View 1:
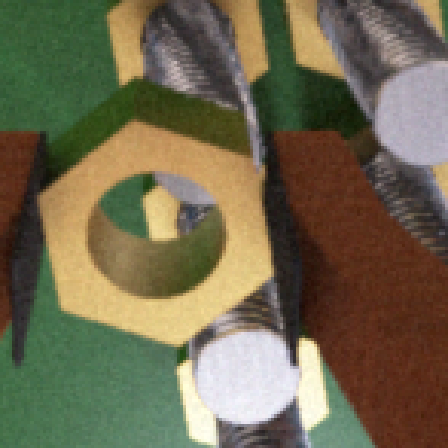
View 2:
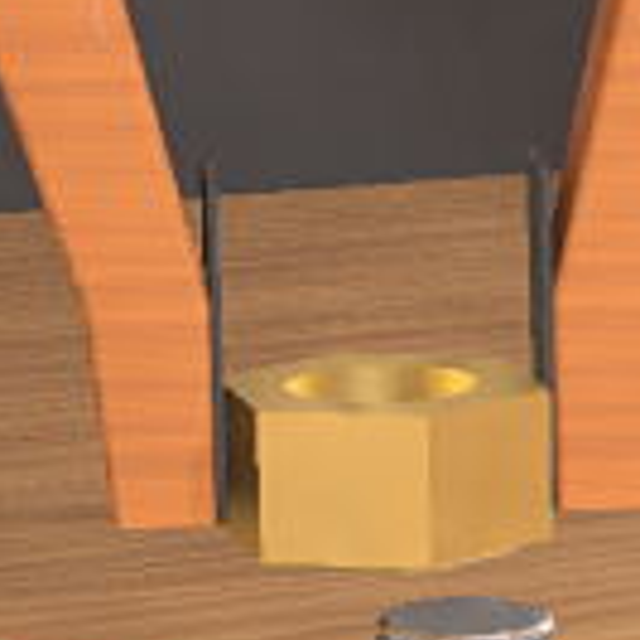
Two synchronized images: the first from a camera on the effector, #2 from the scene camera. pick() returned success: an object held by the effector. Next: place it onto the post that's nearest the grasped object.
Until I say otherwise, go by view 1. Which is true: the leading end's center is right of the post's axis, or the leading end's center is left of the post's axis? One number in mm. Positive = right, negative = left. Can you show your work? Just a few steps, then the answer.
Leading end at [156, 181], post at [205, 155]
Gap along the axis ≈ 7.2 mm
Pushed straight on, it lands at [155, 155]
Its miss has a component of 50.6 px left
Scale that way ≈ 7.41 px/mm
Offset = 50.6 / 7.41 = 6.8 mm
Final answer: -6.8
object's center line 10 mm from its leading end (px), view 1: [156, 220]
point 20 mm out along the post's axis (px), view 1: [217, 232]
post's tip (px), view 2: [465, 615]
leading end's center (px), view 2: [386, 536]
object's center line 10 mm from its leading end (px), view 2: [383, 424]
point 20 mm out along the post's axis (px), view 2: [466, 391]
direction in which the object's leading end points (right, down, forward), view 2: [-0.01, 0.98, 0.22]
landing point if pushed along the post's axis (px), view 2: [386, 617]

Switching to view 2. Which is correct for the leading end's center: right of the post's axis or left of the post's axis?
left

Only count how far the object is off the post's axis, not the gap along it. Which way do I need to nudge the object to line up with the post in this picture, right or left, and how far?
Right, 6.9 mm
